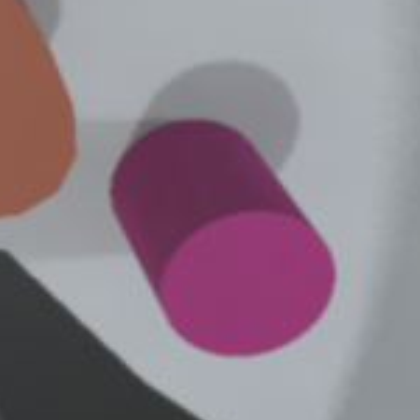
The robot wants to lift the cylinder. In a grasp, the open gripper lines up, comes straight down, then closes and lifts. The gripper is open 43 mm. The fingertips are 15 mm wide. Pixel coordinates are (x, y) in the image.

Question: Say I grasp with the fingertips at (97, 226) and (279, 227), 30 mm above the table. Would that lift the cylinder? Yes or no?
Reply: No
